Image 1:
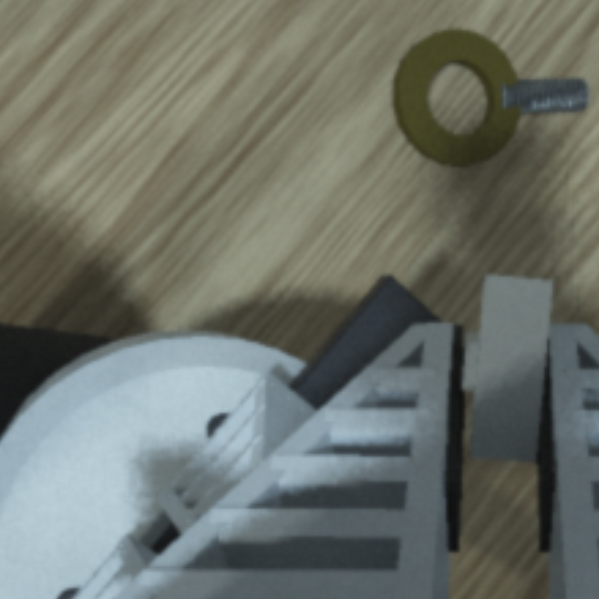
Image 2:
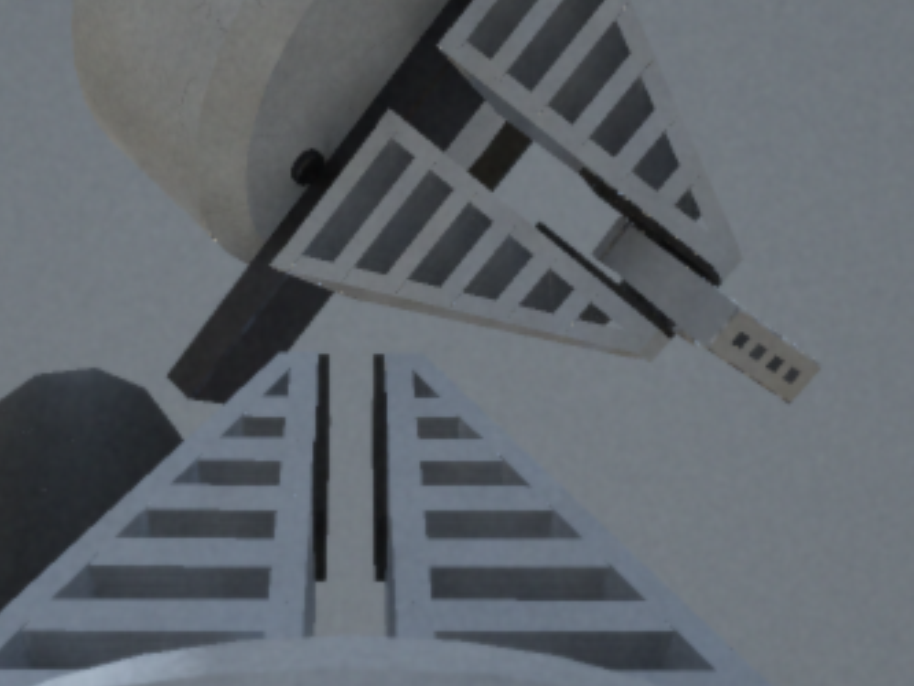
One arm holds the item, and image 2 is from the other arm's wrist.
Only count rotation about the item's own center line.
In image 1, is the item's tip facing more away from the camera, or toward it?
away
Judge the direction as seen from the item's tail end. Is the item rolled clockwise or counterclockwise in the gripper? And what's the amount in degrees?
5.0 degrees clockwise
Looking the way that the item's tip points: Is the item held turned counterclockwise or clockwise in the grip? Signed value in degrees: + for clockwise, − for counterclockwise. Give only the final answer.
5.0
